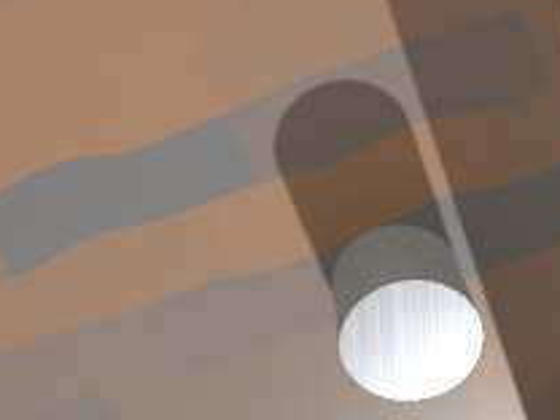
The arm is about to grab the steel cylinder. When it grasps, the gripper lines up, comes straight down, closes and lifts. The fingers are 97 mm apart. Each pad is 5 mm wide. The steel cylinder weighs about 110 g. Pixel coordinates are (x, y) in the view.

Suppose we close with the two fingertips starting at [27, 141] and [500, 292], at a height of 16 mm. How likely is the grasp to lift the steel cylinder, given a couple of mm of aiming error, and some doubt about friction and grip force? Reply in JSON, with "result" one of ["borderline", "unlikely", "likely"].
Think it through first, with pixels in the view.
Way in: clear.
The fingers overlap it by 7 mm from their tips.
They only catch its edge, so the first finger pushes it aside.
Answer: {"result": "unlikely"}
